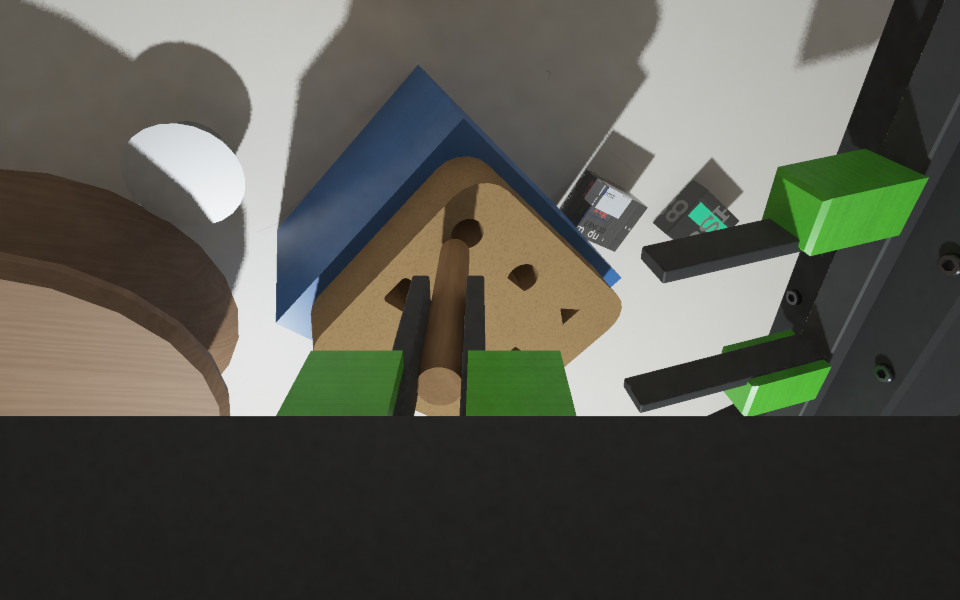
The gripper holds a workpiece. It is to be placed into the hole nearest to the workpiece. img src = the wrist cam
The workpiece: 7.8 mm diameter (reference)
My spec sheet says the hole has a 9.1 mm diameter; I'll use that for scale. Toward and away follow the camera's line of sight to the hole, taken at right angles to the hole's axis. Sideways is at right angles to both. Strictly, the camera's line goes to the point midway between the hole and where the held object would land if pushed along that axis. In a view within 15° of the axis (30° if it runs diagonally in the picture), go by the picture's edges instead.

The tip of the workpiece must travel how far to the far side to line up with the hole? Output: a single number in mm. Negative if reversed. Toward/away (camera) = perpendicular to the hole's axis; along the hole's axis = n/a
-1
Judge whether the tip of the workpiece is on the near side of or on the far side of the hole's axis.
Far side
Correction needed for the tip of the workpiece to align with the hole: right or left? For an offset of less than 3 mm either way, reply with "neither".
Right
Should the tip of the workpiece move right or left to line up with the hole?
Right
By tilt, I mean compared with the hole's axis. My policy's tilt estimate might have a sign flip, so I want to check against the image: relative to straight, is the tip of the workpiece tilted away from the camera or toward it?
The tip is tilted away from the camera.
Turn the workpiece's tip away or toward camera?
toward
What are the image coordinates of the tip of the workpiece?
[455, 252]
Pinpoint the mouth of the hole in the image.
[467, 234]
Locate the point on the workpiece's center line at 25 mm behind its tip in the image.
[450, 296]
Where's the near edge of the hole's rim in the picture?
[461, 221]
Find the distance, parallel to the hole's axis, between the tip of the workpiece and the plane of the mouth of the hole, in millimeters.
3 mm
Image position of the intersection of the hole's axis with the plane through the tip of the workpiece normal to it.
[470, 239]
